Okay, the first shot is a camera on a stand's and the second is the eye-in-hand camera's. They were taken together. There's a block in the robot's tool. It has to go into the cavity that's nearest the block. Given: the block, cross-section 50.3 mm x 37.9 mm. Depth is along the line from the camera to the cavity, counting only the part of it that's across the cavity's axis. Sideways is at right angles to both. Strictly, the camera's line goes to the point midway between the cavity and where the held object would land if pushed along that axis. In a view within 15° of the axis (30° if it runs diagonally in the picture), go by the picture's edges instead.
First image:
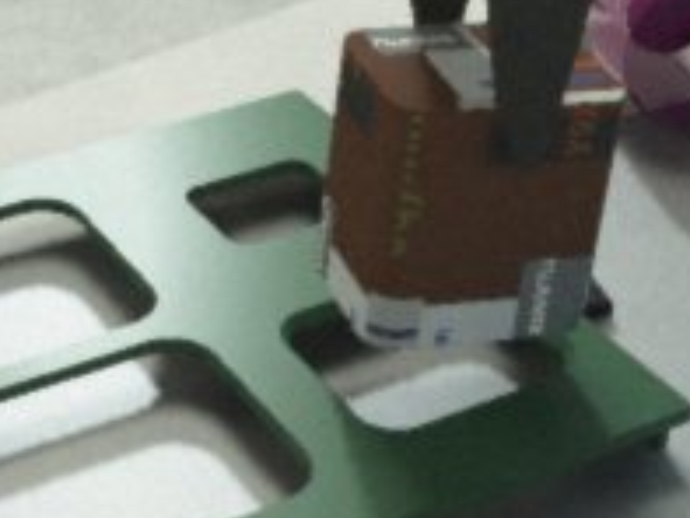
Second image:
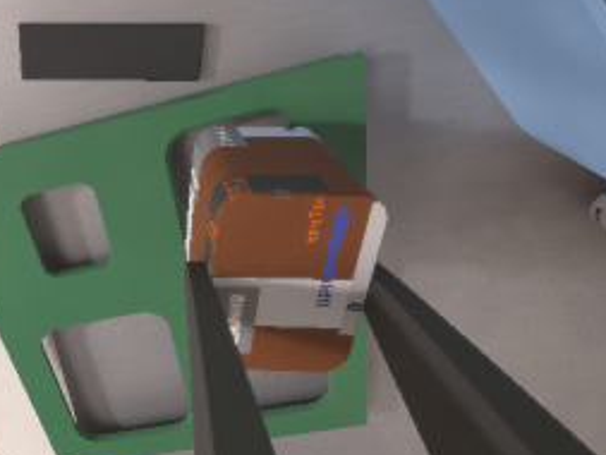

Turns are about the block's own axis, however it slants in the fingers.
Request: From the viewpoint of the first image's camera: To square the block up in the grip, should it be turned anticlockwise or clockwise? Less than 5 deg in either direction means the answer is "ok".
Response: ok
